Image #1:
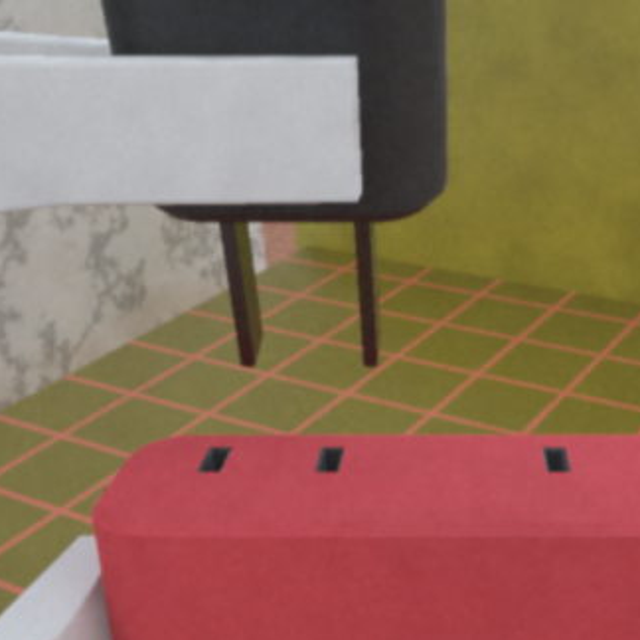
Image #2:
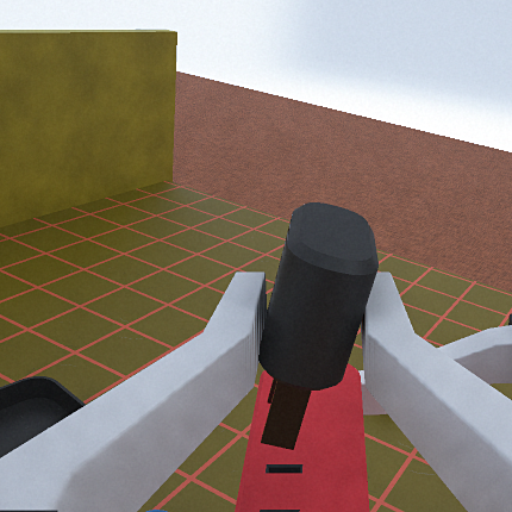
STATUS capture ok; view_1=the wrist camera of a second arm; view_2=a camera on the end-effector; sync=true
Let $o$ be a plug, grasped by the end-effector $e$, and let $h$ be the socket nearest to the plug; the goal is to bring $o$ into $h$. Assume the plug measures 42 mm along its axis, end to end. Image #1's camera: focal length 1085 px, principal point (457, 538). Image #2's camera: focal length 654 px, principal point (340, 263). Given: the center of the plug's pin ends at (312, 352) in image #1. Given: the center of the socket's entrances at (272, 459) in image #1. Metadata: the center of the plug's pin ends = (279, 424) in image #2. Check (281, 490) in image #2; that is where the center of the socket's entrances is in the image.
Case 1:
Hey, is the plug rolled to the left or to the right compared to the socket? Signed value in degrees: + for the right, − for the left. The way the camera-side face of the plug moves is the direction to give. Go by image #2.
0
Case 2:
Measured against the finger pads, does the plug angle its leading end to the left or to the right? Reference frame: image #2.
Left
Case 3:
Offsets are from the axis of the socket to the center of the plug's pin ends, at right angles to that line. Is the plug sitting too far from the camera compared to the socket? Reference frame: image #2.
Yes
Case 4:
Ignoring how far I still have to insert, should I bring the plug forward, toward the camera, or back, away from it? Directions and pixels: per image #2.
I should bring it forward.
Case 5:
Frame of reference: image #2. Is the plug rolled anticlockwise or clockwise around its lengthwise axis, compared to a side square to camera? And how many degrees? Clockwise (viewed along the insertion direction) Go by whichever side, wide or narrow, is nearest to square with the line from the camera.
5° anticlockwise
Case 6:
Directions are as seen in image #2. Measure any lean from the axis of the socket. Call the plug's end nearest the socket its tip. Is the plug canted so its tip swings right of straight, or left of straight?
Left
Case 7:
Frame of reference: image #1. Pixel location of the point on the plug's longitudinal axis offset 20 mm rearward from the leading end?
(293, 168)
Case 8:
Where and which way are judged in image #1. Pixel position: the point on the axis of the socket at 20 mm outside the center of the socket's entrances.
(257, 277)
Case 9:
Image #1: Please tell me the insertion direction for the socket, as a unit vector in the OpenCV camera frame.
[0.00, 0.89, 0.45]
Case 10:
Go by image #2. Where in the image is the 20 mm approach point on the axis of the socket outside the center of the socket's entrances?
(278, 405)
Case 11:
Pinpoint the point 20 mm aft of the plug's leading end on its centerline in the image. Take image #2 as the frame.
(304, 337)
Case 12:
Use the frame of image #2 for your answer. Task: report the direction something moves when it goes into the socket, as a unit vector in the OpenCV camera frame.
[-0.01, 0.92, 0.39]
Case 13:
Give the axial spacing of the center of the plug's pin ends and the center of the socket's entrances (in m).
0.0120
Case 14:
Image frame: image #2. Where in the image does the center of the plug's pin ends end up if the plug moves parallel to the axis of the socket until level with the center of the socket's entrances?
(281, 472)
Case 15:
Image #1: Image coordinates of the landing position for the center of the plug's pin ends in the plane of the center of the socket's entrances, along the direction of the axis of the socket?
(319, 457)
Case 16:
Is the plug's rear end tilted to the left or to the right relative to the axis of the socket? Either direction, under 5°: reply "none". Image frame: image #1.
none
